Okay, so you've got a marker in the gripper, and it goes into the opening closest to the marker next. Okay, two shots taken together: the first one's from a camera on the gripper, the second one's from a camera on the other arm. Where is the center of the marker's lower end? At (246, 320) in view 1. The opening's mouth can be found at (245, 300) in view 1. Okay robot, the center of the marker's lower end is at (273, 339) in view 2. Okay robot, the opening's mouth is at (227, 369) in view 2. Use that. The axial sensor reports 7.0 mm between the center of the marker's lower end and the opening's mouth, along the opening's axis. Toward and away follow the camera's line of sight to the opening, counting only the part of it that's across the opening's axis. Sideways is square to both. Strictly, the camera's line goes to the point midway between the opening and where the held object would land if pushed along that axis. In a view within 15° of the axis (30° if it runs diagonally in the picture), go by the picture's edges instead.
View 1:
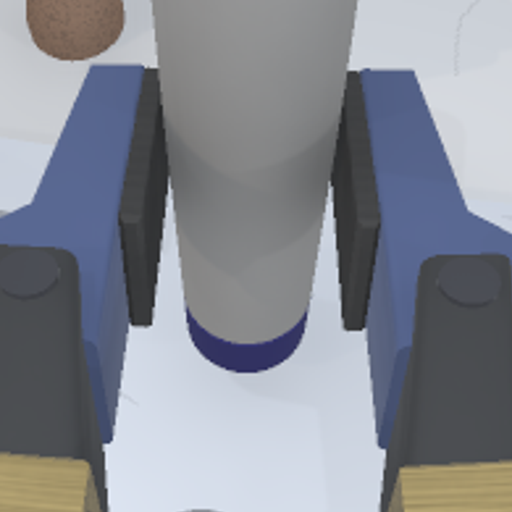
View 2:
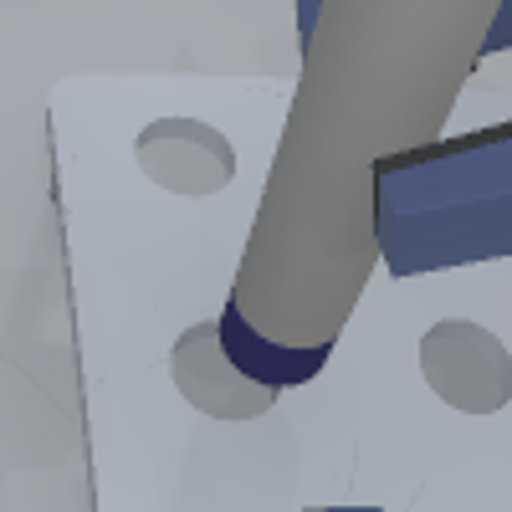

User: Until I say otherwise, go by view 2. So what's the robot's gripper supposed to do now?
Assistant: Tilt the marker's rear end 2.3 deg right, pivoting on its bottom. Shift the marker 4 mm left and 4 mm to the near side. Then guide it straight in.
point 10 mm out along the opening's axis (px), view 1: (245, 276)
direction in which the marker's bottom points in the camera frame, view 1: [-0.01, 0.65, 0.76]
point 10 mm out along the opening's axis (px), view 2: (242, 335)
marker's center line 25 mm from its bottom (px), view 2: (313, 245)
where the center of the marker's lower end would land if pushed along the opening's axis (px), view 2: (261, 362)
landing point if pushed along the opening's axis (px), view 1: (246, 335)

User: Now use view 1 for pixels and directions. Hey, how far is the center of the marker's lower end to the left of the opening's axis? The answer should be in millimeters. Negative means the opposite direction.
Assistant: 0
